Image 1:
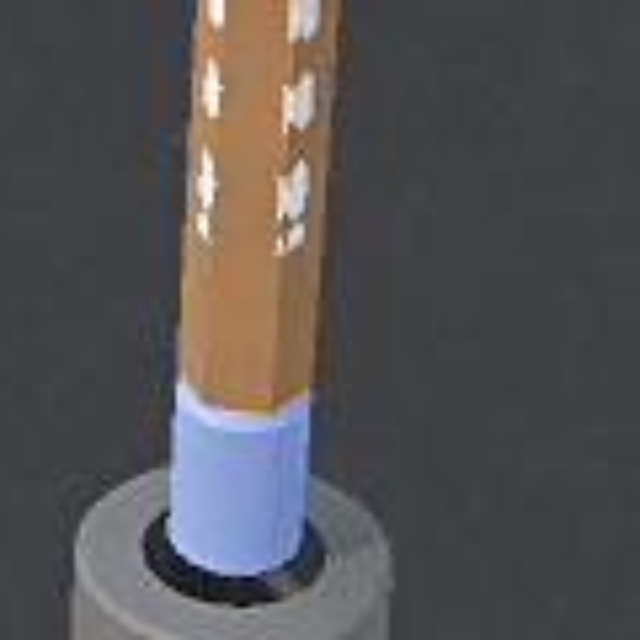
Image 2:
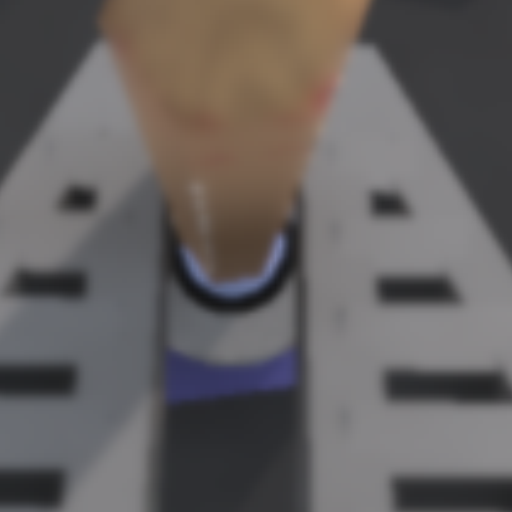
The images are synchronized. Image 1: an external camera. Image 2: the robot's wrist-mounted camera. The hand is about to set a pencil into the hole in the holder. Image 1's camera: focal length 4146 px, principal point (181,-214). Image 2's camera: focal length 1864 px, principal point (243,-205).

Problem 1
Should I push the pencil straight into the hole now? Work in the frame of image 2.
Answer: Yes. It's lined up and straight, so slide it straight in.
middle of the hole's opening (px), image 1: (234,549)
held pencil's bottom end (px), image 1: (234,547)
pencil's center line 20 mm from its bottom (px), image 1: (252,245)
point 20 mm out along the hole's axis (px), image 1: (253,247)
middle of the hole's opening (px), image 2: (232,247)
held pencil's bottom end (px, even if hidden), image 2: (232,246)
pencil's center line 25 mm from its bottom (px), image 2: (232,222)
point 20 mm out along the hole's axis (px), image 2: (232,229)
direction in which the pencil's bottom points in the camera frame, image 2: [-0.01, 0.30, 0.96]
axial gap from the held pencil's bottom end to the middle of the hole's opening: 0.2 mm
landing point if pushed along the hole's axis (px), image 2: (232,246)
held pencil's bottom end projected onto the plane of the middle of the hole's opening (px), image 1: (234,549)

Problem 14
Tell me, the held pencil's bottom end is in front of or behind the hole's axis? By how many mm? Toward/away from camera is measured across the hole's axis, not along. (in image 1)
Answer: 0.1 mm in front
